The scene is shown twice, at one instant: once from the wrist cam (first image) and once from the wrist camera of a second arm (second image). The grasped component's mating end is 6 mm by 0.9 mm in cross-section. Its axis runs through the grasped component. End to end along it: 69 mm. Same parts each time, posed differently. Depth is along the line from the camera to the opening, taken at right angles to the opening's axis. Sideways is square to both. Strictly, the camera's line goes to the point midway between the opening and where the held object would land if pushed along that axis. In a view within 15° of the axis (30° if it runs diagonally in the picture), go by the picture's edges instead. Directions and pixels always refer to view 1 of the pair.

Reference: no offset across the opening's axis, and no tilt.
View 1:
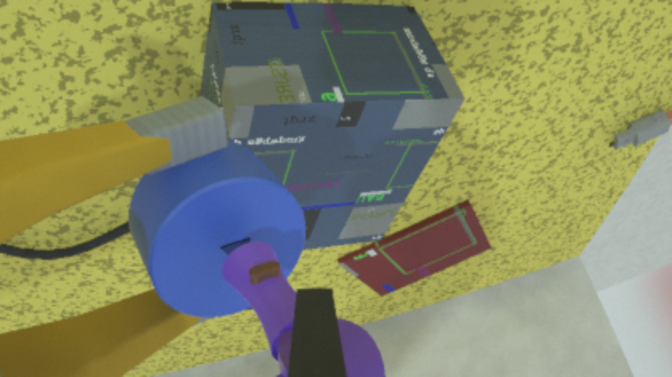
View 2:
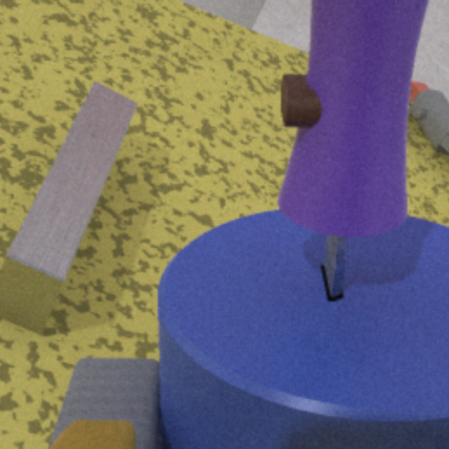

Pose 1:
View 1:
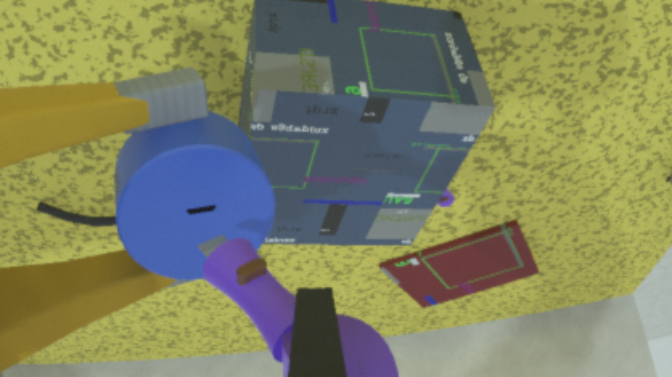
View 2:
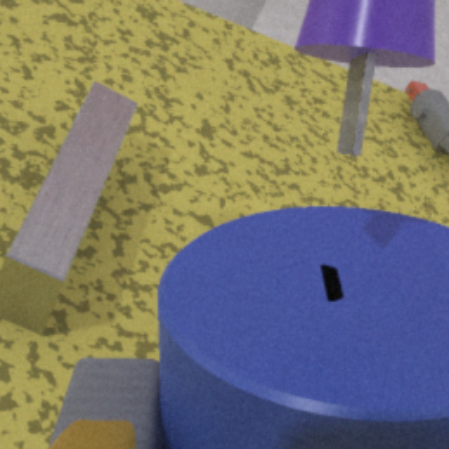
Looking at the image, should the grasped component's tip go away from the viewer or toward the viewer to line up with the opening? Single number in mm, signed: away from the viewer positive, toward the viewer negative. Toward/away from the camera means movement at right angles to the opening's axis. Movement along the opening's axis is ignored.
0.0
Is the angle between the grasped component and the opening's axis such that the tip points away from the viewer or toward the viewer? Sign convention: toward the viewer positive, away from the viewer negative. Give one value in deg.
8
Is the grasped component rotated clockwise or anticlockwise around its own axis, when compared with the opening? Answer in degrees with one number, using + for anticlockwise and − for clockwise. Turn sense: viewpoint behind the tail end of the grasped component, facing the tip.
2
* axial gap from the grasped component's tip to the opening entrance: 11.7 mm

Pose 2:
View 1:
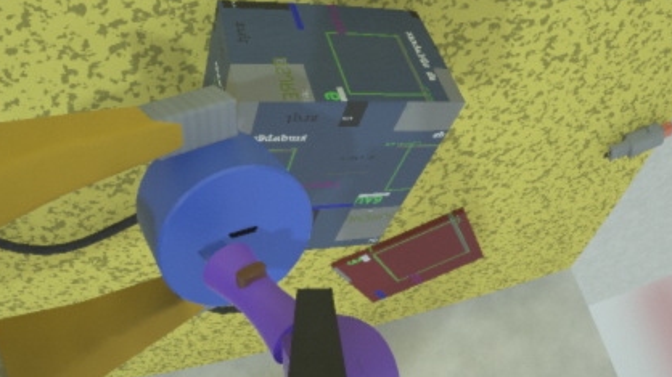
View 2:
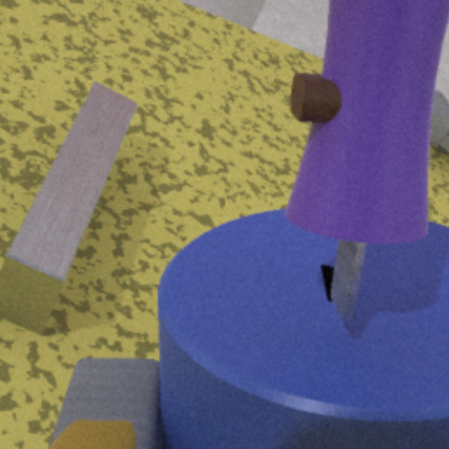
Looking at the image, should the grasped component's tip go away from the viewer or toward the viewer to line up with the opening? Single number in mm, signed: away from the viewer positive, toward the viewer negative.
3.5
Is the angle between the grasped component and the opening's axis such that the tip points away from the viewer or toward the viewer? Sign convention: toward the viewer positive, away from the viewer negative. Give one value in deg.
7
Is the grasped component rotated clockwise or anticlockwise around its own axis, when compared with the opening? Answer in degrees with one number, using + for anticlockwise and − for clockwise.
2
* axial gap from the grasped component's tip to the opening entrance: 2.2 mm
